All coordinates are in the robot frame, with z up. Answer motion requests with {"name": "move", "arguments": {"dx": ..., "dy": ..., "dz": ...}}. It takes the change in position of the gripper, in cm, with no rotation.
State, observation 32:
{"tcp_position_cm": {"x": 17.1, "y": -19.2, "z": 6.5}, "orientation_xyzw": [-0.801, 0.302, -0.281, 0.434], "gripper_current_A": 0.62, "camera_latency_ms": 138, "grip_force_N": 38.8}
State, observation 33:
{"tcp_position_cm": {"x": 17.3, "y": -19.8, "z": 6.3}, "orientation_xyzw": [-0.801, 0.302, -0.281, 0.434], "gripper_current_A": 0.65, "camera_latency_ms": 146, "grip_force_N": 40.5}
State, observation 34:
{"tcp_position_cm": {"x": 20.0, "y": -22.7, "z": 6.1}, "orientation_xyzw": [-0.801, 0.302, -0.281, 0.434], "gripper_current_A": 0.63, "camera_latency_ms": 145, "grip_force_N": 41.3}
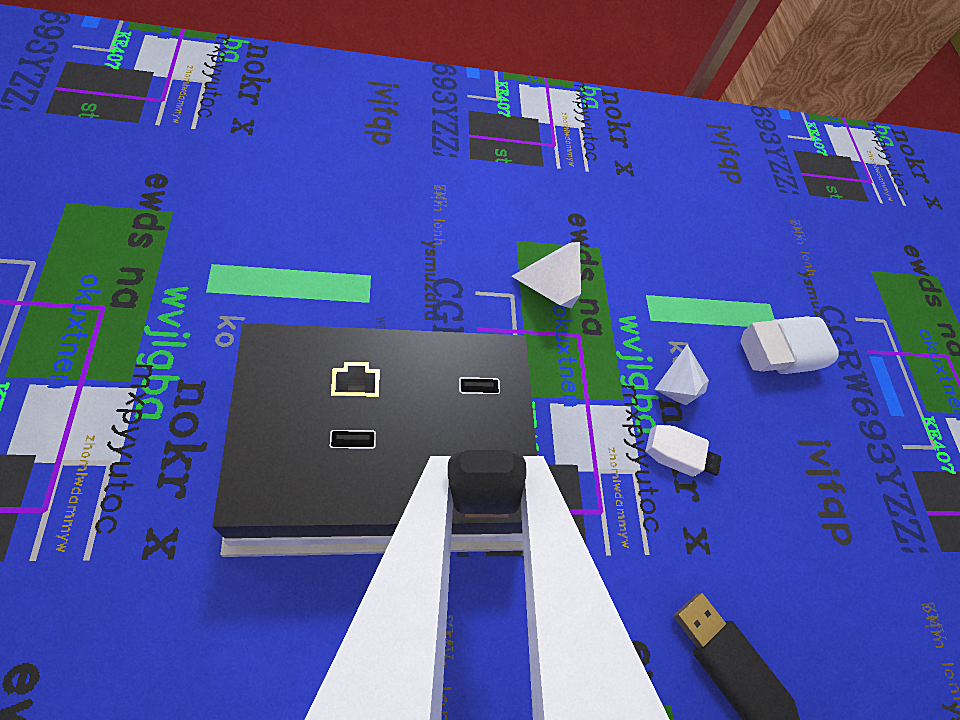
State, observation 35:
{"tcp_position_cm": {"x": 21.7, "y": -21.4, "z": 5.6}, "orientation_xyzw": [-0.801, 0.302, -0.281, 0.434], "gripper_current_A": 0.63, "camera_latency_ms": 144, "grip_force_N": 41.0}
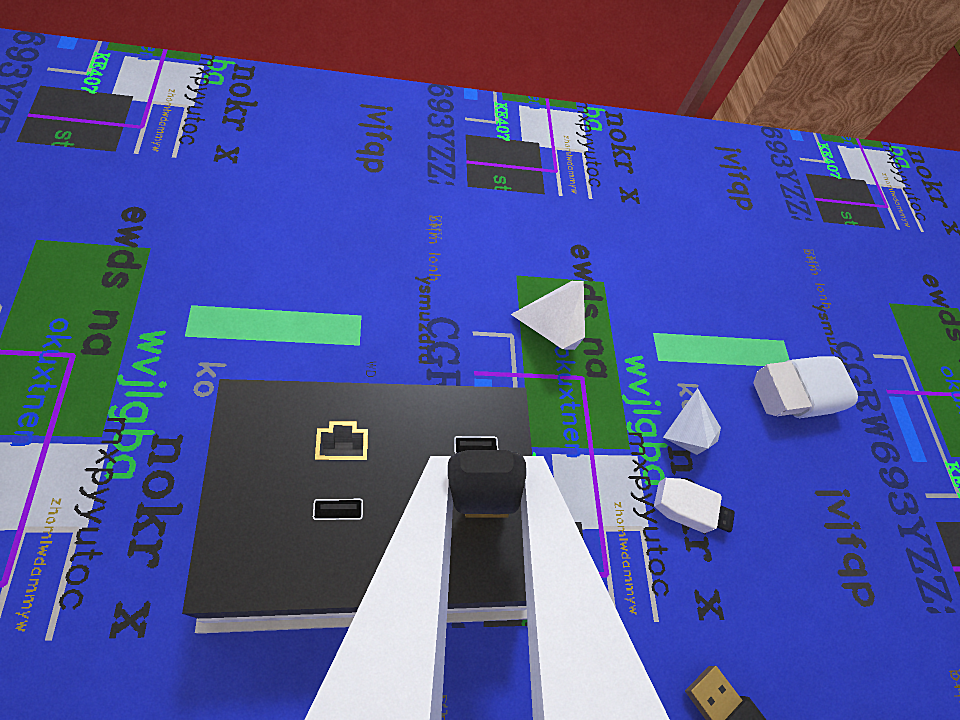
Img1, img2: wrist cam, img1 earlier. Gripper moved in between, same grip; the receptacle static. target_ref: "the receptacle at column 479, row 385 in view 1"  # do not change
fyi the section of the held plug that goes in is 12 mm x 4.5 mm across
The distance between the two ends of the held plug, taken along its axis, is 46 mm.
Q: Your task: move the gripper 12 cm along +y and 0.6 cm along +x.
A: {"name": "move", "arguments": {"dx": 0.6, "dy": 12.0, "dz": 0.0}}
